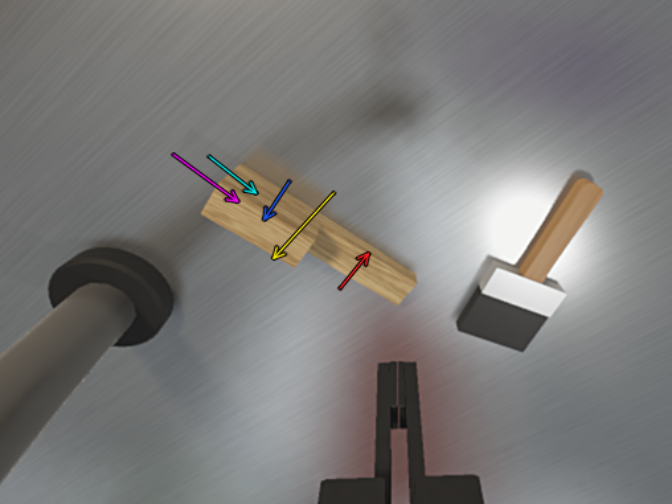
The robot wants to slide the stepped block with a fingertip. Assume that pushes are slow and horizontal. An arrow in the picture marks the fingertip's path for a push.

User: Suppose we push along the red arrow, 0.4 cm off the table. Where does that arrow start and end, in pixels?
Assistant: From (340, 288) to (368, 253)

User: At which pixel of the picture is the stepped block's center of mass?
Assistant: (298, 230)

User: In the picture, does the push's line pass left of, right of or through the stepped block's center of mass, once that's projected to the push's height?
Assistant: Right of it

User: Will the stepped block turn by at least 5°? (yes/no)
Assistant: yes
